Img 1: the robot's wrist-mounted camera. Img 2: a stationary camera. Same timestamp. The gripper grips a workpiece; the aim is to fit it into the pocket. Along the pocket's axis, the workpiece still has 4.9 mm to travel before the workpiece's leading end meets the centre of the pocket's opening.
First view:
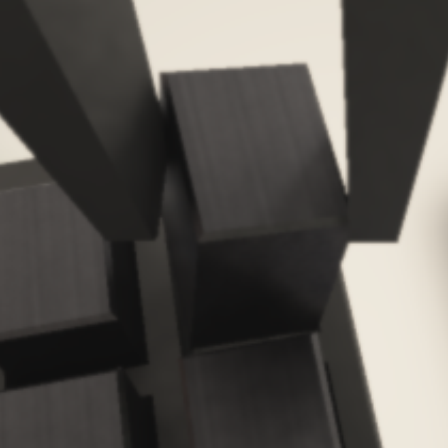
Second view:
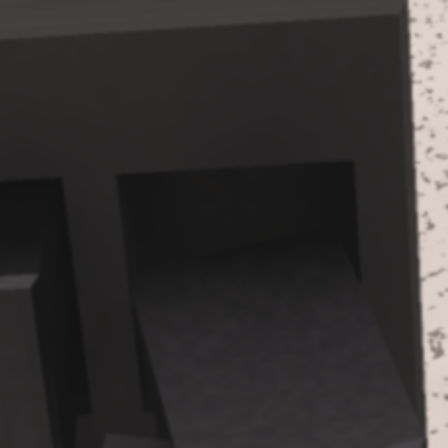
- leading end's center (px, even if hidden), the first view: (236, 269)
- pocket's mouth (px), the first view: (238, 269)
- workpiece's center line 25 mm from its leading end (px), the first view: (252, 166)
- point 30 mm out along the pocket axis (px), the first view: (207, 145)
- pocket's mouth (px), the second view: (245, 290)
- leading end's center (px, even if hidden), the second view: (246, 350)
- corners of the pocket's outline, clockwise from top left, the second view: (115, 174), (354, 160), (368, 401), (143, 412)
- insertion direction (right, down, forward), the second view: [0.04, -0.47, 0.88]
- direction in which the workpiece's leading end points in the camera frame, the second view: [-0.16, -0.48, 0.86]
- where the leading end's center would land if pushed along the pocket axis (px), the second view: (246, 317)
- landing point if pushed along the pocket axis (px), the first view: (241, 286)
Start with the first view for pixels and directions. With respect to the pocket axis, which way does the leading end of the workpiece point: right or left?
left
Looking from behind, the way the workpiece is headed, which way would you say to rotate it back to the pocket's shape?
Clockwise.
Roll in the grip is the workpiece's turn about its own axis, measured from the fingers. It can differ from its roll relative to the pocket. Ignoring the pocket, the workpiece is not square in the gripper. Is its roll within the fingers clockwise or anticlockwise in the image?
Anticlockwise
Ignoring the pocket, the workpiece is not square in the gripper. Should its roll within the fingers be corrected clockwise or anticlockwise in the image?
Clockwise
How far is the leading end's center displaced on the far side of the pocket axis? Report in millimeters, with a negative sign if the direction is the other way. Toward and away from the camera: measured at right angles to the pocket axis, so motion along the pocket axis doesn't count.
-2.9
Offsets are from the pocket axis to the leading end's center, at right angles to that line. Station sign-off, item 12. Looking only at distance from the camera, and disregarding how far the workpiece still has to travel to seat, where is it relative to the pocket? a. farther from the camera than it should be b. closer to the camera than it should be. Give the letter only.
b
